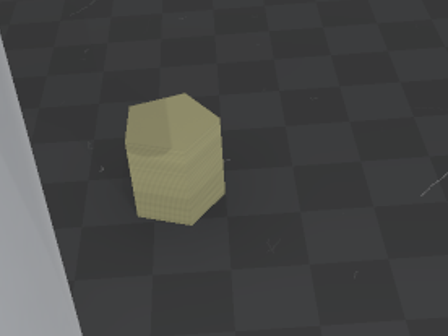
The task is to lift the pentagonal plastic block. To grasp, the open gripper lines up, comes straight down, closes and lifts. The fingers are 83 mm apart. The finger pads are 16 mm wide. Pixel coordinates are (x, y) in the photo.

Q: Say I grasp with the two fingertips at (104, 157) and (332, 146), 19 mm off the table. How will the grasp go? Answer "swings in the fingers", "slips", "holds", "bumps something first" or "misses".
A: holds
